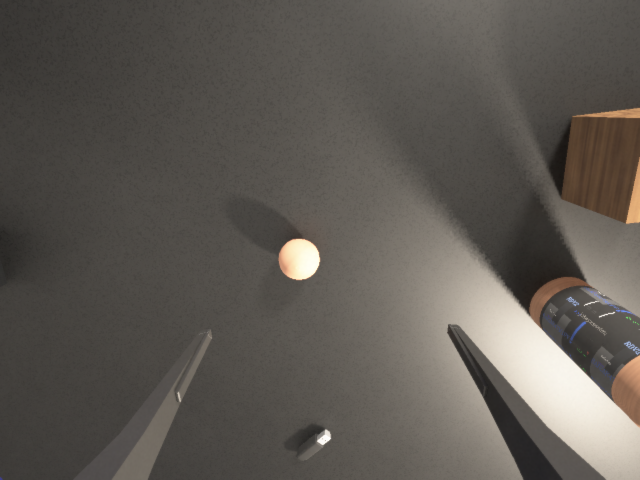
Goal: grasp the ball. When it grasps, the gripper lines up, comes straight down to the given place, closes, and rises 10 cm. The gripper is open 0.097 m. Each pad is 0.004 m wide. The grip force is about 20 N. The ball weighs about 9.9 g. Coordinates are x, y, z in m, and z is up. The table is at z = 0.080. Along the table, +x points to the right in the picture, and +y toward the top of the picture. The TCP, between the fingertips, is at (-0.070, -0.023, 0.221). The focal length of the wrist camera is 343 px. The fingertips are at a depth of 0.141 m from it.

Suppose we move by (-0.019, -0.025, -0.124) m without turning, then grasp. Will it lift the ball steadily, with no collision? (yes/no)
yes

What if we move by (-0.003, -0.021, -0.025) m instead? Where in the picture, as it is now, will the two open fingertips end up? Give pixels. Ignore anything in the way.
(225, 337) and (418, 333)

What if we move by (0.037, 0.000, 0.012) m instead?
(298, 352) and (555, 347)

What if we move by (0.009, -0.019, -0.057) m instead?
(260, 301) and (426, 297)

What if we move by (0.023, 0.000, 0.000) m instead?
(266, 333) and (503, 328)

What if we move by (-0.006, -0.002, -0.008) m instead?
(204, 324) and (427, 320)

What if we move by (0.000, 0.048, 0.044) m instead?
(133, 277) and (537, 268)

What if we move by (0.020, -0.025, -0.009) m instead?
(266, 367) and (477, 363)

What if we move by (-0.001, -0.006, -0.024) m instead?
(226, 312) and (426, 308)
